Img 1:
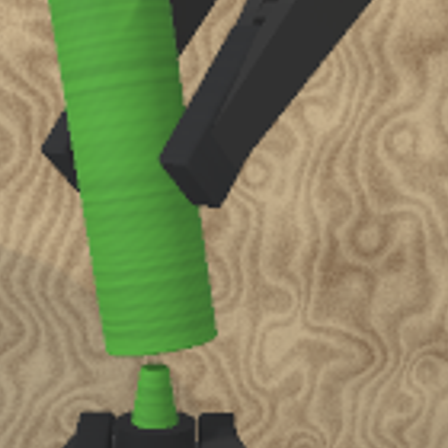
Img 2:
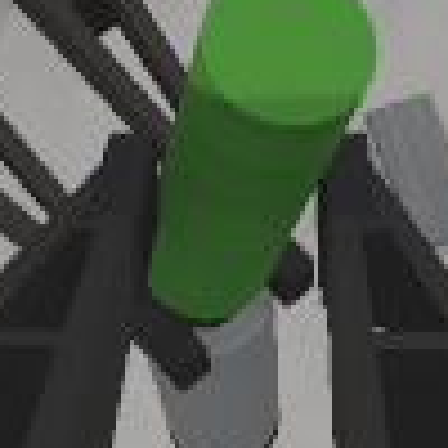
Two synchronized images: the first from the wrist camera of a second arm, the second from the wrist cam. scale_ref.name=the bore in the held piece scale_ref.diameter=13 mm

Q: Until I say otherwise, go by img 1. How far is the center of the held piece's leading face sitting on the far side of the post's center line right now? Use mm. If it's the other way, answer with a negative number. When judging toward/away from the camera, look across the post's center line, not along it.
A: +3.5
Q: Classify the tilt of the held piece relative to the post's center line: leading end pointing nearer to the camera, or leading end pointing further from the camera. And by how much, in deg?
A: 6 deg nearer
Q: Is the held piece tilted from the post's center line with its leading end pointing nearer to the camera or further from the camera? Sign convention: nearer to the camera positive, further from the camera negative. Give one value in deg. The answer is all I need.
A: +6
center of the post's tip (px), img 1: x=154, y=367
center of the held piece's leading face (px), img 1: x=162, y=344
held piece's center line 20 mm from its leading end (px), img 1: x=139, y=196
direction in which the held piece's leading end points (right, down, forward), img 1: [0.15, 0.96, 0.22]
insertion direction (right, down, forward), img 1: [0.00, 0.95, 0.31]
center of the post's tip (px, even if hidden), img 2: x=192, y=236
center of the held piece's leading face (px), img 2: x=205, y=257
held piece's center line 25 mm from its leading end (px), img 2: x=237, y=176
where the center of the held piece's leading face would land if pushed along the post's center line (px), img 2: x=206, y=262
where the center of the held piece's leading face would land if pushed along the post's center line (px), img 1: x=162, y=360
